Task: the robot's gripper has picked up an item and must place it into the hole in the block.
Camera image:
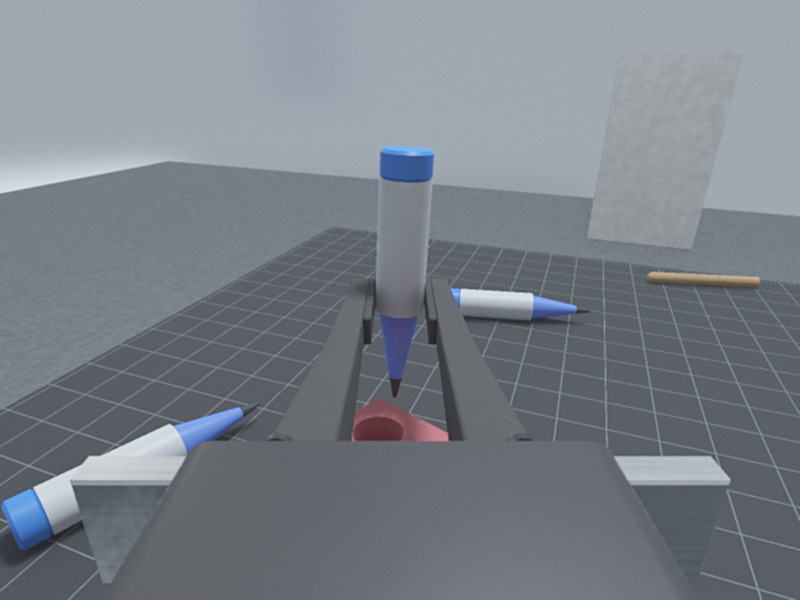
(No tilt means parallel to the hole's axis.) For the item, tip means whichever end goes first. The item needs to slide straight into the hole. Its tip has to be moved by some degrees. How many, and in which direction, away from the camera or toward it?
1.9 degrees, away from the camera.
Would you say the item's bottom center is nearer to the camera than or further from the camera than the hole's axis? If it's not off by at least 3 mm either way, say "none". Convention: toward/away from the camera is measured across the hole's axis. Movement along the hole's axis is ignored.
Further
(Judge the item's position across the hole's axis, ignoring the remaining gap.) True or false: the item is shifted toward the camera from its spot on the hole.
False
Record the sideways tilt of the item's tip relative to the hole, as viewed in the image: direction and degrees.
Left, 1.9°
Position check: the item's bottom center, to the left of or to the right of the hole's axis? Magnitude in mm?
5.6 mm right
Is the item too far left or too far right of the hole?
right
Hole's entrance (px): [378, 432]
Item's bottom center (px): [394, 396]
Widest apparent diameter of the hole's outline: 51 px
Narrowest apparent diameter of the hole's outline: 33 px
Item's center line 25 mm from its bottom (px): [397, 335]
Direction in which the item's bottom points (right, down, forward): [-0.05, 0.92, 0.38]
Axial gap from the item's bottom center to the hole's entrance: 0.2 mm
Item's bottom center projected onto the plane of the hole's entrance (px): [394, 396]
